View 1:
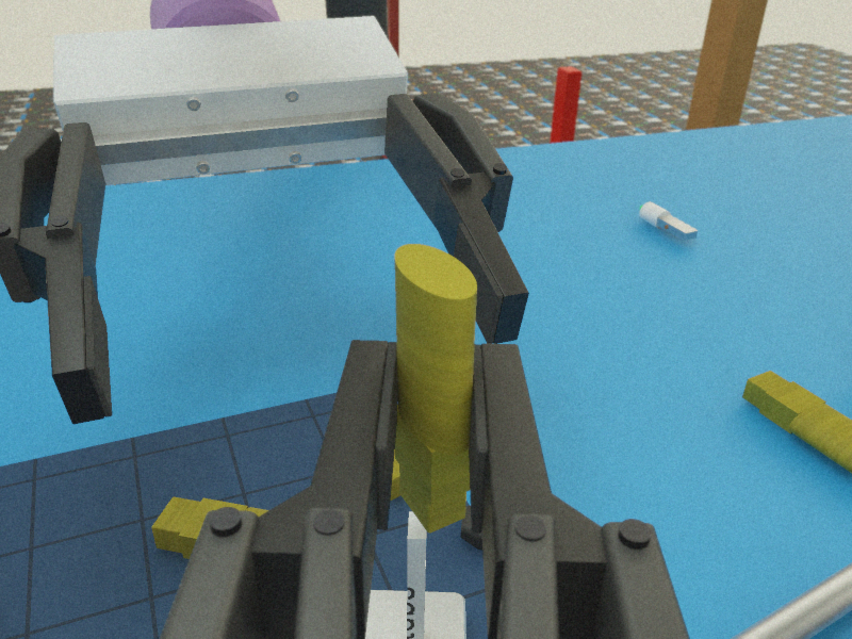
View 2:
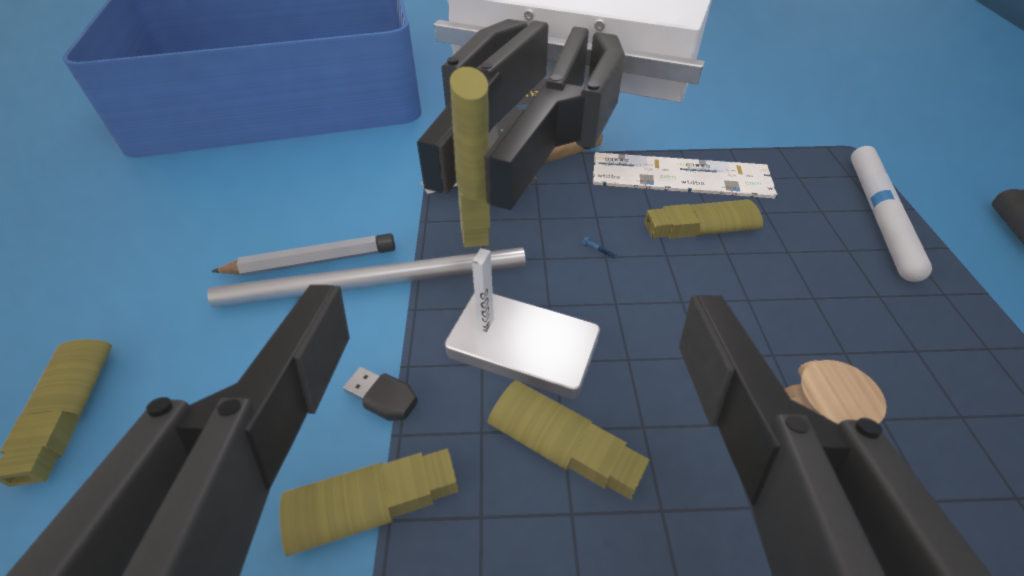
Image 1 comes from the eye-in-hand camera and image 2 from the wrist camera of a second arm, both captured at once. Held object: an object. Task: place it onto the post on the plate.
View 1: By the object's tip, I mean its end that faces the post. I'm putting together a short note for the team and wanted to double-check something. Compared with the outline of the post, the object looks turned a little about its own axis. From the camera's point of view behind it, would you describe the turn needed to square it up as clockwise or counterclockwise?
Clockwise
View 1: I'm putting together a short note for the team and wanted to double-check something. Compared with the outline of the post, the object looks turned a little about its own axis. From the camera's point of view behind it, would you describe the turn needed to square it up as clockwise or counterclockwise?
Clockwise
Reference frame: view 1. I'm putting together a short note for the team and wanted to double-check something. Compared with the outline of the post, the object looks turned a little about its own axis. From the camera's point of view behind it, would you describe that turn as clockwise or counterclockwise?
Counterclockwise
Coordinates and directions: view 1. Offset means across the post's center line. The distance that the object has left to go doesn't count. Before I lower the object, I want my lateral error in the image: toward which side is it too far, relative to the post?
The right.
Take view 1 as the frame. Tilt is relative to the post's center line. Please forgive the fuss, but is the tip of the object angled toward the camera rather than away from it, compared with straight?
No
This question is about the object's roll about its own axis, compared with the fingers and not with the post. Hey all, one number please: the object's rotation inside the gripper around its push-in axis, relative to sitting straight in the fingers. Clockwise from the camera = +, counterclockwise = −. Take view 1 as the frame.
-31°
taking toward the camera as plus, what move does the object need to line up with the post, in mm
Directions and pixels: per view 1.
-2.2 mm
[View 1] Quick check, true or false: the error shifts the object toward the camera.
True
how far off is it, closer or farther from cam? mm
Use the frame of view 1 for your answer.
closer, 2.2 mm
